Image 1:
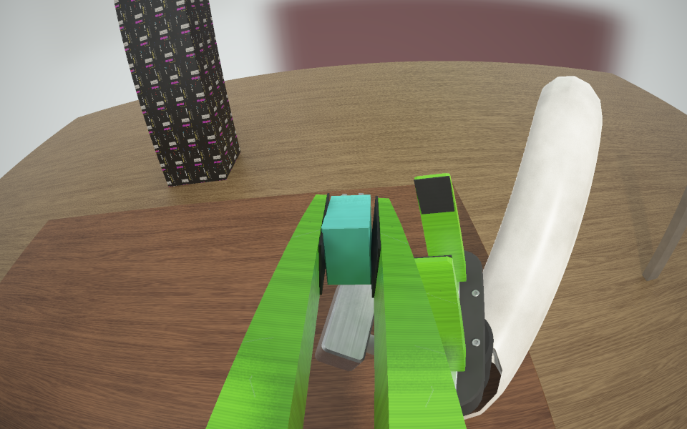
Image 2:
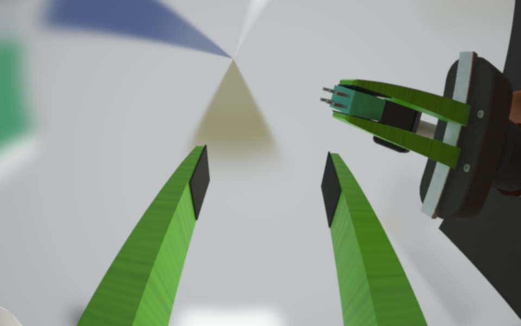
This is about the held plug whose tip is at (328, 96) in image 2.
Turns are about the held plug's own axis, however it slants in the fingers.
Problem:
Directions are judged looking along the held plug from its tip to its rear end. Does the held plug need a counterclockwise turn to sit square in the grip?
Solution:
Yes
